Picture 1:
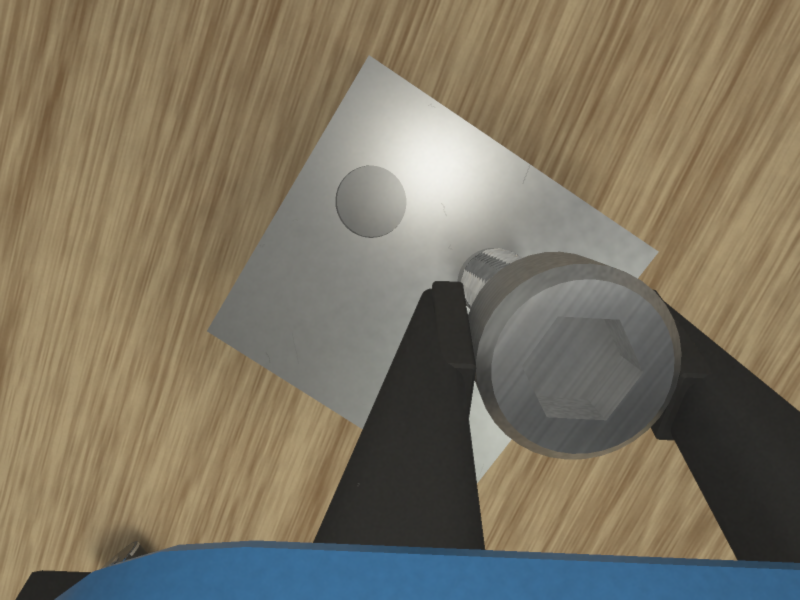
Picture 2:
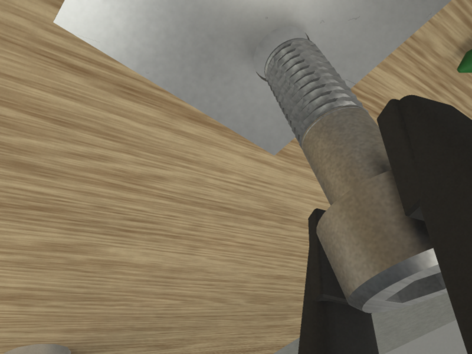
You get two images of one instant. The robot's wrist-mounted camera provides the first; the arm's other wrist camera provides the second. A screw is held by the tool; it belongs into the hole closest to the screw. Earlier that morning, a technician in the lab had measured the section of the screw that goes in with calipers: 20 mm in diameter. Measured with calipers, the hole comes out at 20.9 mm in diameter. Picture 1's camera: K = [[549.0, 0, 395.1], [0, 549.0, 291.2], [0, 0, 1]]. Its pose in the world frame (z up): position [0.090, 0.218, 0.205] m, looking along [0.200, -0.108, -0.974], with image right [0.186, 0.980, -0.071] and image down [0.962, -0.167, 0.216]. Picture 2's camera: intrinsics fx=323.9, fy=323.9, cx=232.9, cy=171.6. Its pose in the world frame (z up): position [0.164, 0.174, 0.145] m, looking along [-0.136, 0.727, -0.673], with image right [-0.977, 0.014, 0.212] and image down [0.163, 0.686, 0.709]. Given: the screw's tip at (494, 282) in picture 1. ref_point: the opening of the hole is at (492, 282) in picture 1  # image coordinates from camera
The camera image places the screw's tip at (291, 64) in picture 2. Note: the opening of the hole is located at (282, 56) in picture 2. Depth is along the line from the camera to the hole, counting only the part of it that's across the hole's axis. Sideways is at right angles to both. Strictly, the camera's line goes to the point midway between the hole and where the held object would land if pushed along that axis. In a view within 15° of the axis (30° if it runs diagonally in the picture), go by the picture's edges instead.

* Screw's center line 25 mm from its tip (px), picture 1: (512, 299)
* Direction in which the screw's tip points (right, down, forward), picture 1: [0.01, -0.18, 0.98]
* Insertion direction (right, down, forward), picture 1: [0.07, -0.22, 0.97]
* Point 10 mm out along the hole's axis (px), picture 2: (292, 71)
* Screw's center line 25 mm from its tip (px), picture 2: (321, 111)
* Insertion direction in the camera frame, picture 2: [-0.21, -0.71, 0.67]
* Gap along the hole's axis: 5.5 mm
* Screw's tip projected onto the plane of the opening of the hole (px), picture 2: (286, 56)
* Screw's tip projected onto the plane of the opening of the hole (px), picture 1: (492, 278)
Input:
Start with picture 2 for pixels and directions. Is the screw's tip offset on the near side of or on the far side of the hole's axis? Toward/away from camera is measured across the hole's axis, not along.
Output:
Far side
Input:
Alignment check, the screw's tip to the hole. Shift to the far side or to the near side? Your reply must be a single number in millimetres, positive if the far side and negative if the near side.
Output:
-0.9
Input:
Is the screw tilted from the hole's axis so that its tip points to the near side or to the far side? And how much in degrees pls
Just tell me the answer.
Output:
4 degrees to the near side
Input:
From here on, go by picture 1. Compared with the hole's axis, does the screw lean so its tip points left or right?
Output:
Left
